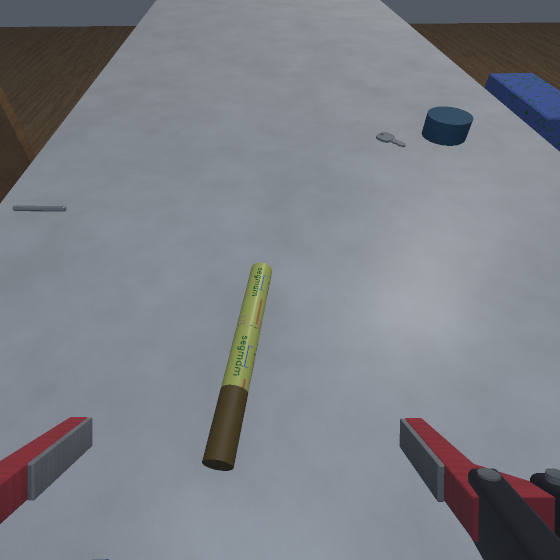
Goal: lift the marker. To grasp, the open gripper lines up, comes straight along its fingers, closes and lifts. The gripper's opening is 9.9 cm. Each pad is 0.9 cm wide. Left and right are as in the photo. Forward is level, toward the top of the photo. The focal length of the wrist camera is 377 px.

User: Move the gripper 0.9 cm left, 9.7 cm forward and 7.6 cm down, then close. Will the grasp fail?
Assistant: No

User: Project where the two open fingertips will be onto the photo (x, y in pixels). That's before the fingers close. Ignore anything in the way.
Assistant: (171, 328) and (324, 329)

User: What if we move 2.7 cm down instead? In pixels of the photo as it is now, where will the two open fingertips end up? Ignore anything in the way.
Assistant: (117, 459) and (382, 460)

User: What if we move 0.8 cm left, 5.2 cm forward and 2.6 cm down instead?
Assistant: (133, 342) and (344, 343)

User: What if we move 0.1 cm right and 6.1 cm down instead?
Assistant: (143, 486) and (368, 487)

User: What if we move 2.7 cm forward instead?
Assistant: (117, 358) and (383, 359)

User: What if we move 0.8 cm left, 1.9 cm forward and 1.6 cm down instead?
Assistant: (102, 398) and (358, 399)

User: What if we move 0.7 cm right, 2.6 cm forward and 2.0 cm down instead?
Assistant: (148, 387) and (391, 388)
